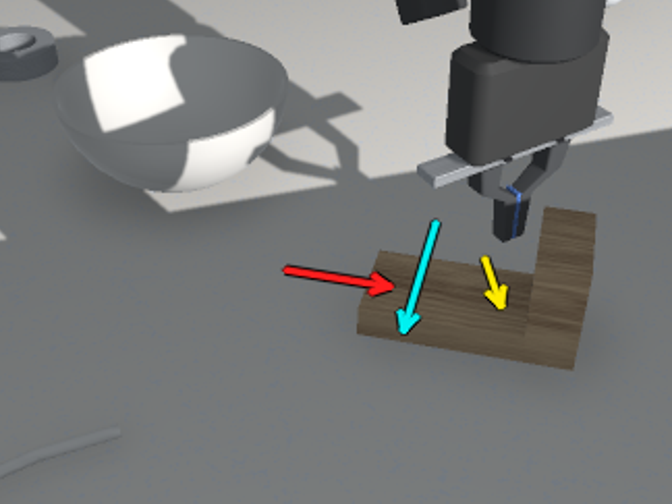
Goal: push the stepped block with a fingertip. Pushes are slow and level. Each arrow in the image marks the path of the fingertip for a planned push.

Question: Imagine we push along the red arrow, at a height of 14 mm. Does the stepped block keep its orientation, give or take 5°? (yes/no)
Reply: yes

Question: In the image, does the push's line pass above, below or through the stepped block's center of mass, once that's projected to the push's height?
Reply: Through it

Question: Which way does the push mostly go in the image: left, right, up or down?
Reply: right

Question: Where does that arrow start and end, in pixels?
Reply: From (286, 270) to (389, 286)
